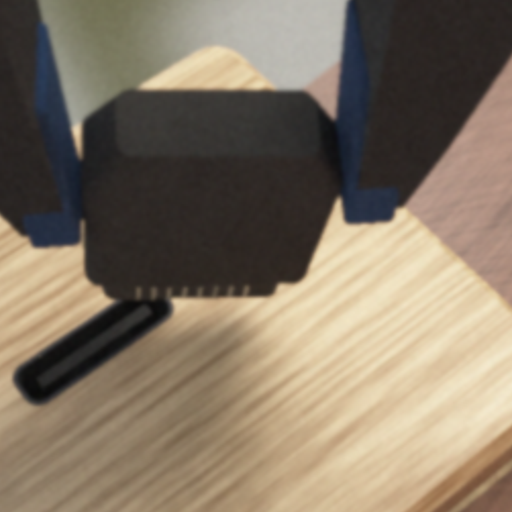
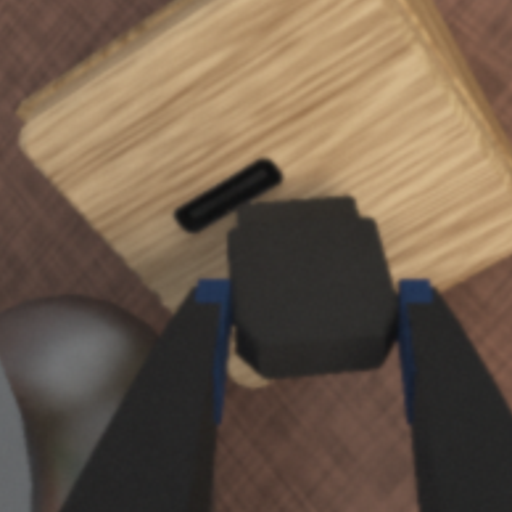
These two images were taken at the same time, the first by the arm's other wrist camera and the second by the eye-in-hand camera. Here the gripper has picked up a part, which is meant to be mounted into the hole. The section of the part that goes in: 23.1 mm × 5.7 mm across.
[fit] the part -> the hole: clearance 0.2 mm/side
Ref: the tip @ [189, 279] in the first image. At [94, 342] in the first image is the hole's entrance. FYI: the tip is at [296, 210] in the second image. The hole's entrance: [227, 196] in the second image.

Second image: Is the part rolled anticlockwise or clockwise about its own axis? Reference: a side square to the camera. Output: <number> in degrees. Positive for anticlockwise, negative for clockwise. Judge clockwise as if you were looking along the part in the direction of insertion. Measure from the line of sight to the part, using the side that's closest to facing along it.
-7.8
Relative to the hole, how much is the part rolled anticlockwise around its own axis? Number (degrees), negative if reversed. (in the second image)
-34.2
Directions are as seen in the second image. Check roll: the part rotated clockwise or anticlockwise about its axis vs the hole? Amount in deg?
34.2° clockwise
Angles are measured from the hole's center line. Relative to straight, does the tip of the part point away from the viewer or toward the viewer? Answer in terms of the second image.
toward
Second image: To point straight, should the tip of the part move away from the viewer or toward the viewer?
away
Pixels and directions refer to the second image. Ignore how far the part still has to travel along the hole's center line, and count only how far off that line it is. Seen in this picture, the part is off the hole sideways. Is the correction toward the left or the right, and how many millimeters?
Toward the left, 14 mm
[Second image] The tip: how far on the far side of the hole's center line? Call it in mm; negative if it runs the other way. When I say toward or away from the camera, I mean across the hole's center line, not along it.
-4
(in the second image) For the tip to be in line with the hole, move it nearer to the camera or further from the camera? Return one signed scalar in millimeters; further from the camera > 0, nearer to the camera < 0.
4
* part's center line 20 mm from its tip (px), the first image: [202, 206]
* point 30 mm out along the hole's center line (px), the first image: [58, 222]
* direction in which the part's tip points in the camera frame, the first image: [-0.08, 0.41, 0.91]
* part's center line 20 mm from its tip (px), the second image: [309, 282]
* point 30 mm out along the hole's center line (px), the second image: [214, 288]
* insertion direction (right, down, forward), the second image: [0.00, -0.44, 0.90]
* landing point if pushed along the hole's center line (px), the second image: [296, 183]
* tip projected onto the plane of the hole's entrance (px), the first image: [193, 315]
